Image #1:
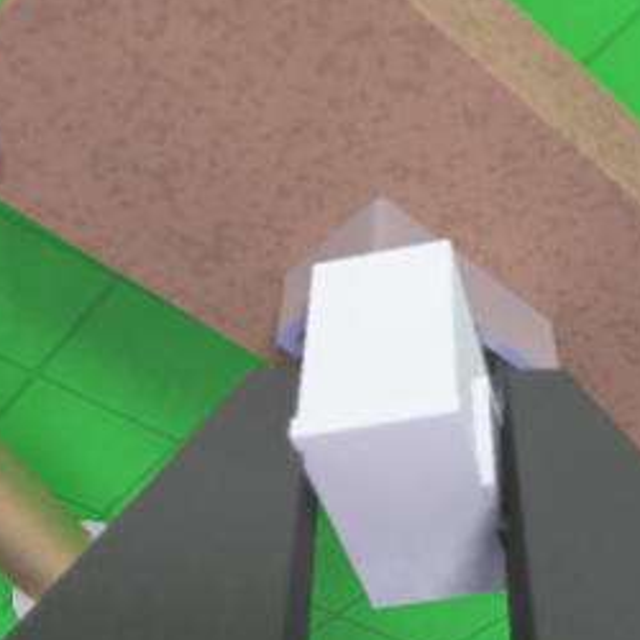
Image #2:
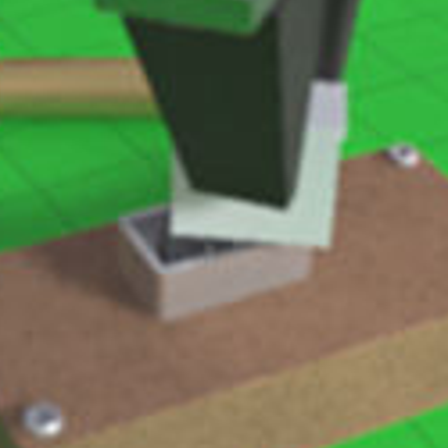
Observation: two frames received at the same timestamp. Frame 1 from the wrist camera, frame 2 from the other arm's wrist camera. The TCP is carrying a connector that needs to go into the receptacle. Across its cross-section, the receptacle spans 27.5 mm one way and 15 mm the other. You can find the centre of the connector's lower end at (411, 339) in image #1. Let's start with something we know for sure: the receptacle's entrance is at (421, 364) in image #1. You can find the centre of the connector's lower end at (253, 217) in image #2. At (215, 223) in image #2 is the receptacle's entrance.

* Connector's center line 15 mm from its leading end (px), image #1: (411, 444)
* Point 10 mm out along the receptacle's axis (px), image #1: (422, 430)
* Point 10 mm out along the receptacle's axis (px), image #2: (216, 177)
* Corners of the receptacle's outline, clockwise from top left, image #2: (127, 220), (261, 183), (303, 227), (164, 267)
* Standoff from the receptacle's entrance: 0.24 cm
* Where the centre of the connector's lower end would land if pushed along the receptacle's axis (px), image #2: (252, 227)
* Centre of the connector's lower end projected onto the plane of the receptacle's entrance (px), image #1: (411, 325)

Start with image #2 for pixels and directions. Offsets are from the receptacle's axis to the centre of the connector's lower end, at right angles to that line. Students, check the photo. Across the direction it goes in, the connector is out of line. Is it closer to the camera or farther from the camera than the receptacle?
Closer

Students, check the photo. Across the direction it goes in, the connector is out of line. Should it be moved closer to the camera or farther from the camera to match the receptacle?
Farther

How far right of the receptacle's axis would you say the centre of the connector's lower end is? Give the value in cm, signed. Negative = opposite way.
0.66

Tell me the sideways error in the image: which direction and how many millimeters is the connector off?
Right, 6.6 mm

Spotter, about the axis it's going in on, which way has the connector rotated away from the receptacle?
Clockwise

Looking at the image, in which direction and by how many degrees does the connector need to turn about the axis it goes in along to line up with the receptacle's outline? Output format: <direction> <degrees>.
counterclockwise 33

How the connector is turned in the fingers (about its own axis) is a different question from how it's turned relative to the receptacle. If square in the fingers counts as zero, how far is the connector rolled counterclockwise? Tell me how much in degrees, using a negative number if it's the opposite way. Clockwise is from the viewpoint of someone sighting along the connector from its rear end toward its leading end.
14

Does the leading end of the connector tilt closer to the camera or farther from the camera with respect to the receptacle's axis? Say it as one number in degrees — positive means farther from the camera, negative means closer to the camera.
0

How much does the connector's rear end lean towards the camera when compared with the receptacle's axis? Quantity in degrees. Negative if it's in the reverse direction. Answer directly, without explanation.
0
